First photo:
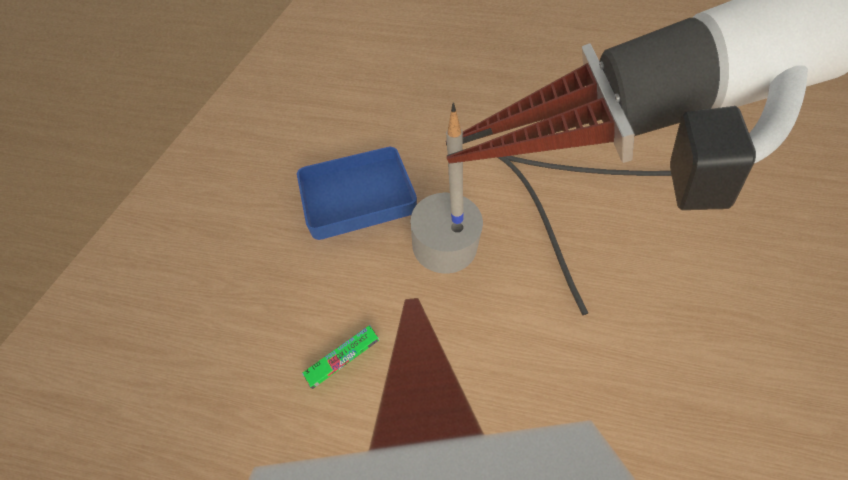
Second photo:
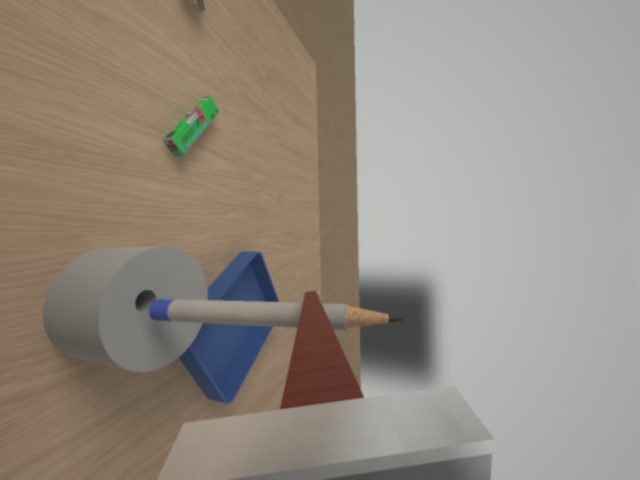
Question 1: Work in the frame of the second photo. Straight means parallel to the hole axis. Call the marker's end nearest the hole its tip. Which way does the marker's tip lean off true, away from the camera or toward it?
Toward
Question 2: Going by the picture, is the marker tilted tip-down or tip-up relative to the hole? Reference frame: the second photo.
tip-down
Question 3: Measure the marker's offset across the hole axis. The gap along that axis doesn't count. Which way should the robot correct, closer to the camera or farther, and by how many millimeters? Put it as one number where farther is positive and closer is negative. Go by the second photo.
-2.5 mm
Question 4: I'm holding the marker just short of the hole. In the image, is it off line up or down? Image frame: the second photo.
down
